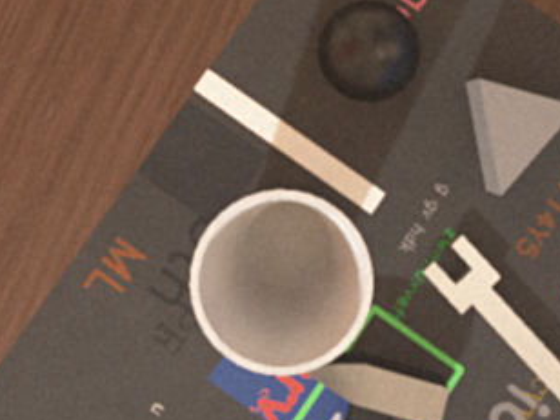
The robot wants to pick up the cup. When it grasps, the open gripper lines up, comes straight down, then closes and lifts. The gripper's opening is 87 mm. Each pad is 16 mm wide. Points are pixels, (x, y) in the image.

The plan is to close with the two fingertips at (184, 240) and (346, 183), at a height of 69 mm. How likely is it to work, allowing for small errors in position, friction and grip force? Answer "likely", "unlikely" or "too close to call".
too close to call
